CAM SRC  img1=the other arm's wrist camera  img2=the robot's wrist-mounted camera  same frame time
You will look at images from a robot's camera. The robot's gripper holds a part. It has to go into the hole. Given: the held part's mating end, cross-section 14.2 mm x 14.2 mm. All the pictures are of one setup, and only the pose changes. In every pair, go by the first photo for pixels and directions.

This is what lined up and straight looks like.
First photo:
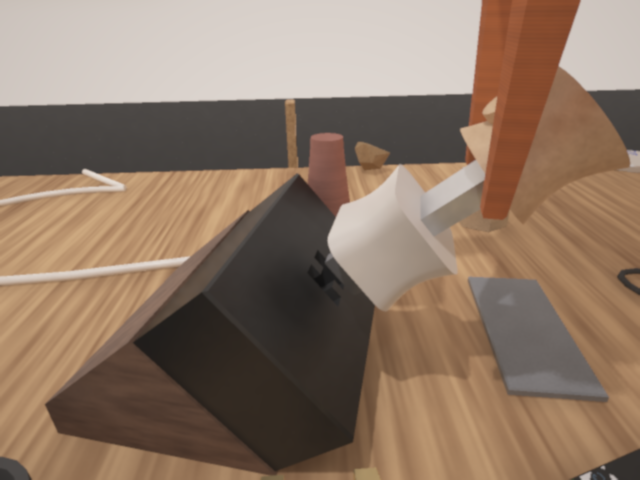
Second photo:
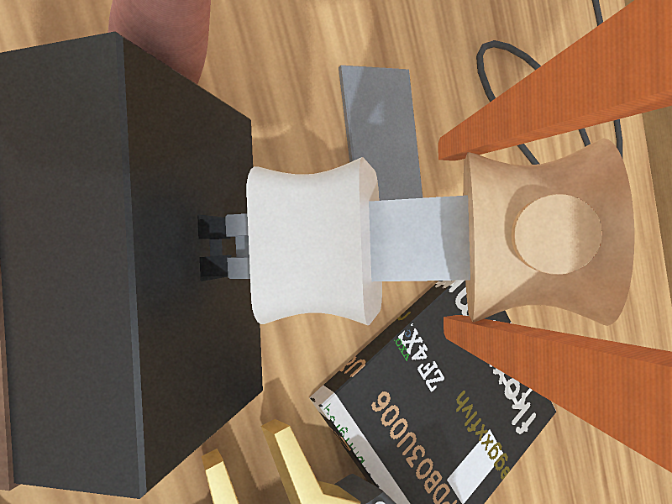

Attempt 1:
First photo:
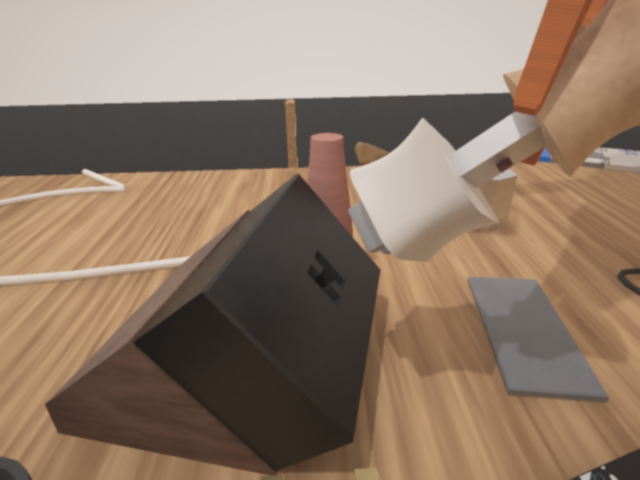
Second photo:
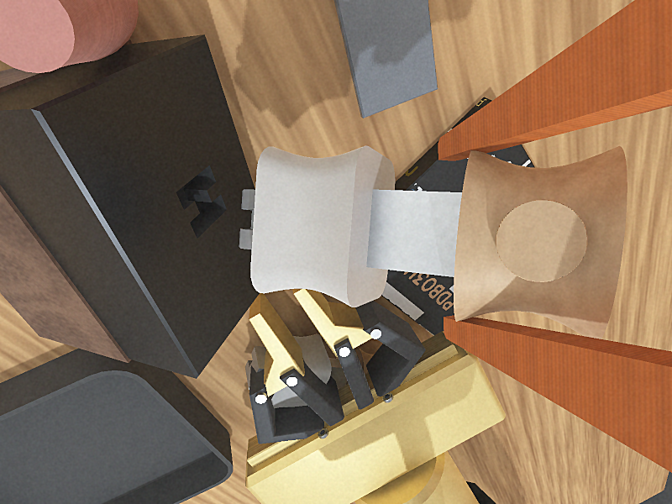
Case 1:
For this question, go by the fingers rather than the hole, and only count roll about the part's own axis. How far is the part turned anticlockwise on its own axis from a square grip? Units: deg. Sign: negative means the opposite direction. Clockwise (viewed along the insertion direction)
-1

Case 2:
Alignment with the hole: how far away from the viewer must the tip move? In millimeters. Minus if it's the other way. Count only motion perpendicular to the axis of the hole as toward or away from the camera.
3

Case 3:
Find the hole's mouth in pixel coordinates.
[327, 277]

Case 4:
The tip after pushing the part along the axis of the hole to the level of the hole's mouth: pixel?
[316, 266]

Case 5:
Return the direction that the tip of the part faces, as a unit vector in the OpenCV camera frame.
[-0.75, 0.50, 0.44]

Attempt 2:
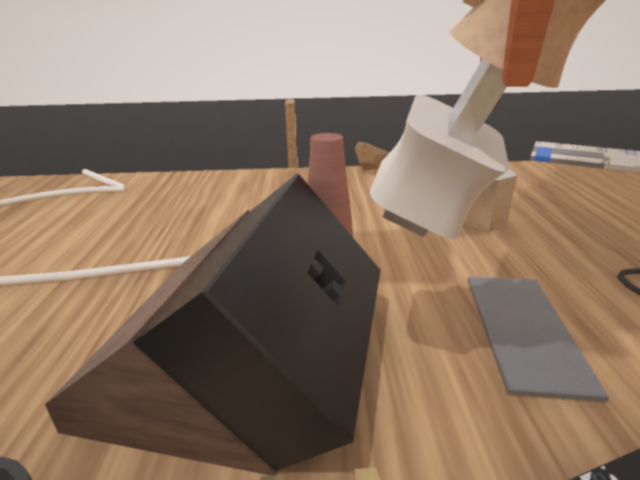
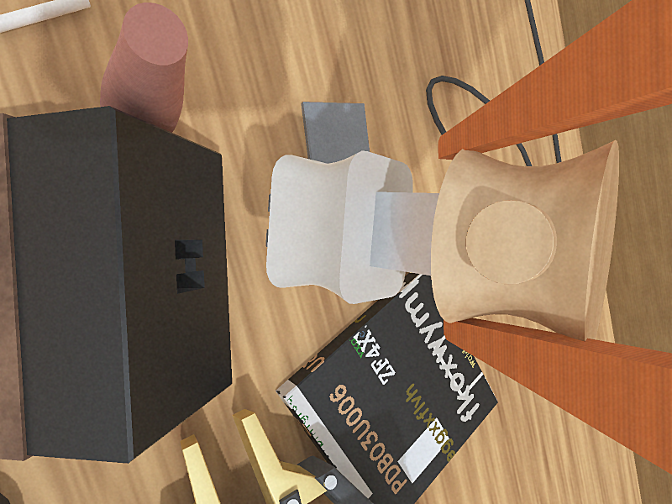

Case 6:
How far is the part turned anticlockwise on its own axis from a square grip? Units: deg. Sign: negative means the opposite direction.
-2

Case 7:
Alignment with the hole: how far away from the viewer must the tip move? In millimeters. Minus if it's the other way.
-11

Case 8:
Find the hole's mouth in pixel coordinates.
[327, 277]

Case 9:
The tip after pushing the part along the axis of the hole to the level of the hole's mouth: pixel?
[335, 261]

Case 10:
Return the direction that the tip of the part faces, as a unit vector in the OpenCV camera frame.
[-0.34, 0.72, 0.61]

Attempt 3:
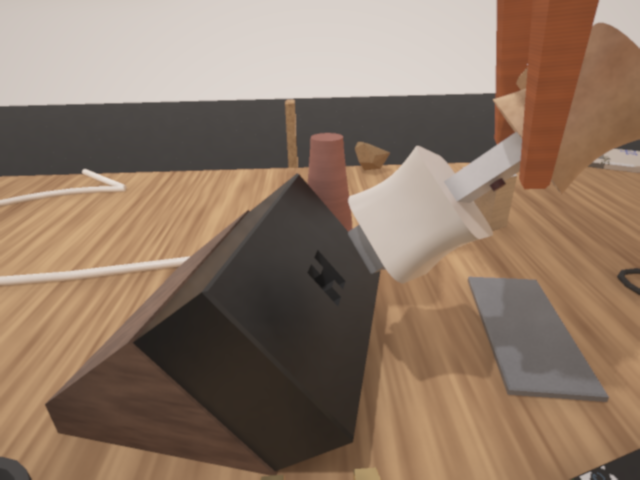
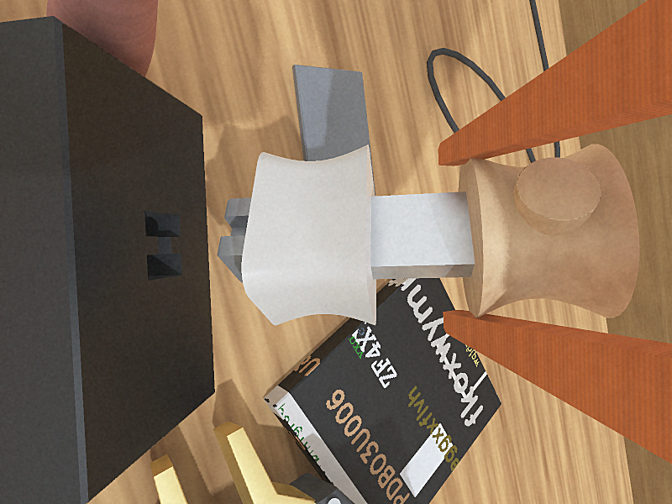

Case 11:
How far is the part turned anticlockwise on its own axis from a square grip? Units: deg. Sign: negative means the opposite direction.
-29

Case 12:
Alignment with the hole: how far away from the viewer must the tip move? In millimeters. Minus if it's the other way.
0

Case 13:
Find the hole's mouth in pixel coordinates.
[327, 277]

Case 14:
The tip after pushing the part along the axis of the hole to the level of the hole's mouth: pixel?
[327, 277]

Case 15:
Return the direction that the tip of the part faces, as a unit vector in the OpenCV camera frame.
[-0.72, 0.52, 0.45]
